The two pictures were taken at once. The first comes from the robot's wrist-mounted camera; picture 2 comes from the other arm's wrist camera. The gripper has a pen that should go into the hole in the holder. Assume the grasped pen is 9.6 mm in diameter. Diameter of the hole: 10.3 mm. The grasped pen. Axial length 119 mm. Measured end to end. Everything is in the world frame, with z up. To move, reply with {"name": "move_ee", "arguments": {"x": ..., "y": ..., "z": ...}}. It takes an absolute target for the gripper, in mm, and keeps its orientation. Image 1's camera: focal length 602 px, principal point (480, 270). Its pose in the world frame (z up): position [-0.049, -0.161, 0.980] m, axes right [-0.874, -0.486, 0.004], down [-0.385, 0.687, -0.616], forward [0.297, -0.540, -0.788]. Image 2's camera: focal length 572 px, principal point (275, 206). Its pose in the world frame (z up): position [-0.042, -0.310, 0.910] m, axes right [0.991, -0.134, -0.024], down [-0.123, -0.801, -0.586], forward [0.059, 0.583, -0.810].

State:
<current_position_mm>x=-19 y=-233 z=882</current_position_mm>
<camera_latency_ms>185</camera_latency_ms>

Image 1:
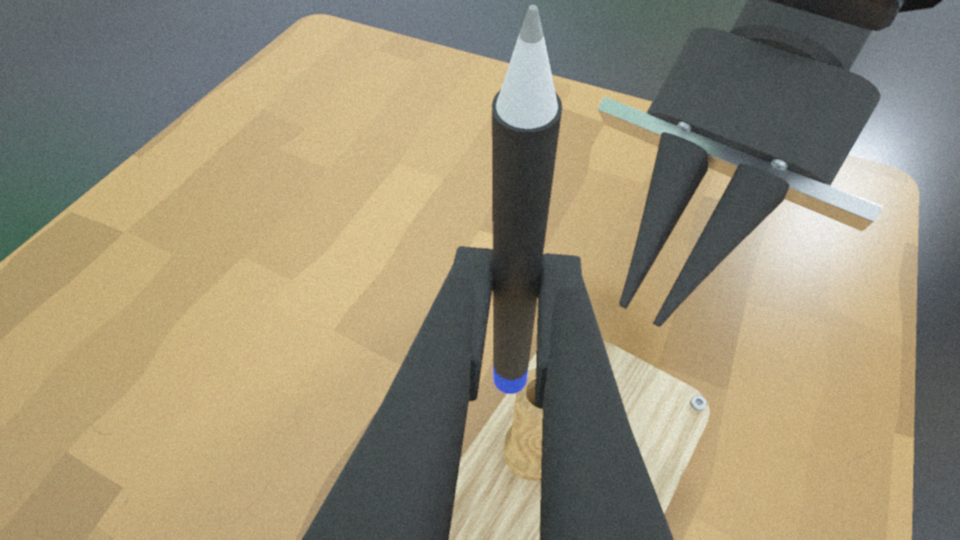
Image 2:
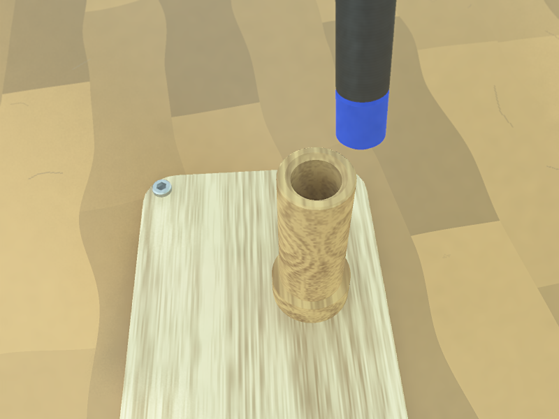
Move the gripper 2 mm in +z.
{"name": "move_ee", "arguments": {"x": -19, "y": -233, "z": 884}}
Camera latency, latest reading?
185 ms
